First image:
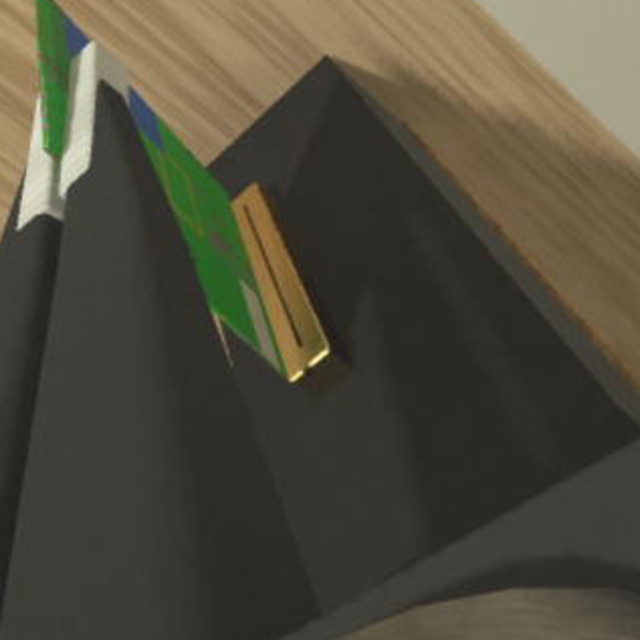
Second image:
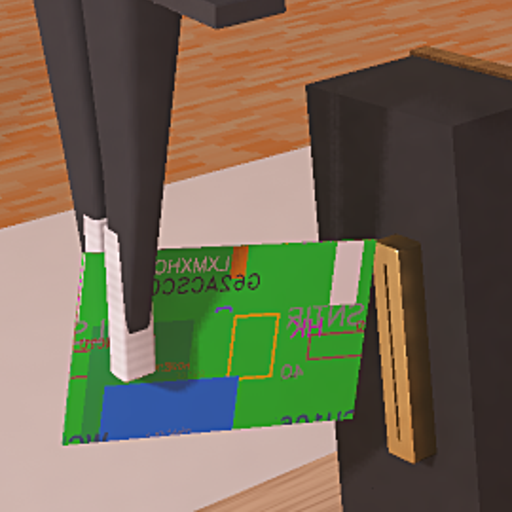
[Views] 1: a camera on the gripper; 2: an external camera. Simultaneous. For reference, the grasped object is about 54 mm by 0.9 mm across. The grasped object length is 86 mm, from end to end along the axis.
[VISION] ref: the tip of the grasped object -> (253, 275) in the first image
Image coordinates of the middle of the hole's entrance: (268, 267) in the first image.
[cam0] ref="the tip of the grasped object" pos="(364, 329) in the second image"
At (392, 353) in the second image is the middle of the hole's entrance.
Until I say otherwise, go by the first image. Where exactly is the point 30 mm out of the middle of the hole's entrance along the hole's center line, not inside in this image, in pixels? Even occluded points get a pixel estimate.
(187, 202)
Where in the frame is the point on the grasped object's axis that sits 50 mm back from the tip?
(141, 158)
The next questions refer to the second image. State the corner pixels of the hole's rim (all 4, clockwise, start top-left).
(383, 267), (386, 268), (400, 438), (397, 437)
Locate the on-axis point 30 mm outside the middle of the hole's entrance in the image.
(307, 385)
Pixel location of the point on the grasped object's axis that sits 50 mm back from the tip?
(199, 340)
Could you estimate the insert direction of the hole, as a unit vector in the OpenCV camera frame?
[0.76, -0.18, 0.63]
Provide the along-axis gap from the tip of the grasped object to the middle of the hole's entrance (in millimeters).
9 mm
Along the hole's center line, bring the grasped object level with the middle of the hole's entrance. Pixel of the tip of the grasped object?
(390, 319)
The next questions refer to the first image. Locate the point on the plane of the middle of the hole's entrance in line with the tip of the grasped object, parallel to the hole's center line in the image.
(279, 295)
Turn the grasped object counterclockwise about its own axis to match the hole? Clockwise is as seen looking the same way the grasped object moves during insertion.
Yes
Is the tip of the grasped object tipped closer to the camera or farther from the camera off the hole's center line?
Farther
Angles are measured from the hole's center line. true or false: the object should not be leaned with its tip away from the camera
true
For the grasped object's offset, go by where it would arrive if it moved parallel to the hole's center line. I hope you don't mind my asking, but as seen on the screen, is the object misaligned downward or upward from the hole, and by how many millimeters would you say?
Downward, 4 mm
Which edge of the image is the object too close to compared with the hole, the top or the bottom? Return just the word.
bottom
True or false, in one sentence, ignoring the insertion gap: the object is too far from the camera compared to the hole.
False, it is not too far from the camera.
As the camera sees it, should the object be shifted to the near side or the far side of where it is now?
the far side
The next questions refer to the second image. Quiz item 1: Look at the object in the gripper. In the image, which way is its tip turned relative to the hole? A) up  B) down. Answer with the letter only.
B
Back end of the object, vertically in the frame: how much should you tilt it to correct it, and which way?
14°, down
